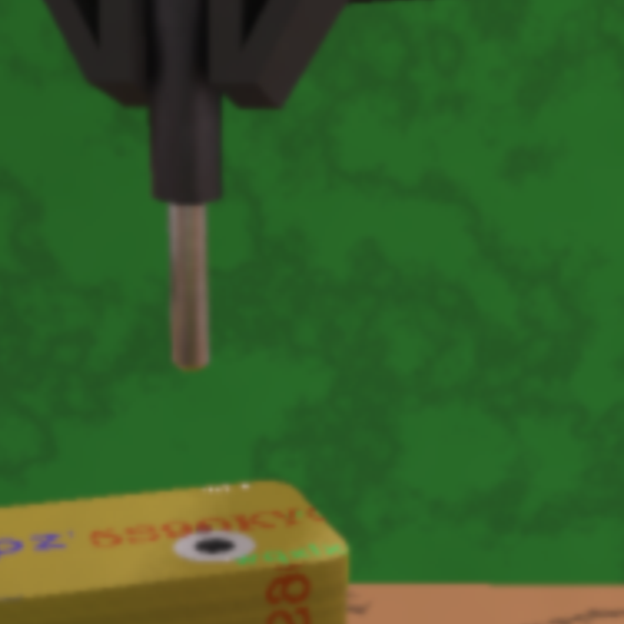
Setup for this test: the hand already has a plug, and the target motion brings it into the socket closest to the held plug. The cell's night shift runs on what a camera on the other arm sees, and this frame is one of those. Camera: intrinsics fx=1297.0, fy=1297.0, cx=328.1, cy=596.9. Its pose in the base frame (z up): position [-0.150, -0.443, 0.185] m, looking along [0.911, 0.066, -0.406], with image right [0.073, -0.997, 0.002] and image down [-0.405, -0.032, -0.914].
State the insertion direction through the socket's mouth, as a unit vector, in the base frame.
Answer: [0.00, 0.00, -1.00]
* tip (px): [191, 365]
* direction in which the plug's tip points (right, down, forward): [-0.03, 0.86, 0.51]
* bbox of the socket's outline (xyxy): [193, 538, 235, 554]
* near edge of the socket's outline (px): [214, 554]
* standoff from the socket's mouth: 0.0207 m
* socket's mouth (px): [214, 546]
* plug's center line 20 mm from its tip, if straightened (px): [183, 170]
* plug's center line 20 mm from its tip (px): [186, 174]
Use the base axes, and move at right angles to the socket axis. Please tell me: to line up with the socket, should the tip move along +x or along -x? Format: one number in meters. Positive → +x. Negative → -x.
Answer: -0.0004
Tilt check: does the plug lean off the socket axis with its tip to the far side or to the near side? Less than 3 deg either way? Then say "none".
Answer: far side
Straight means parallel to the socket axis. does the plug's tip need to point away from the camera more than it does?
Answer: no
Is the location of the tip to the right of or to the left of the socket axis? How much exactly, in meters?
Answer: 0.0018 m left
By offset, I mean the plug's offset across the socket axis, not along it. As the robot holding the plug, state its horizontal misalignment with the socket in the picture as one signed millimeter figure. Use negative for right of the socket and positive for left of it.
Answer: +1.8 mm
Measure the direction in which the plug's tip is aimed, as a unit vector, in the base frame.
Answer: [0.12, 0.04, -0.99]
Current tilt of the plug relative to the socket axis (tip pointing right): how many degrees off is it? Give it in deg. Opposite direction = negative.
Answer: -1
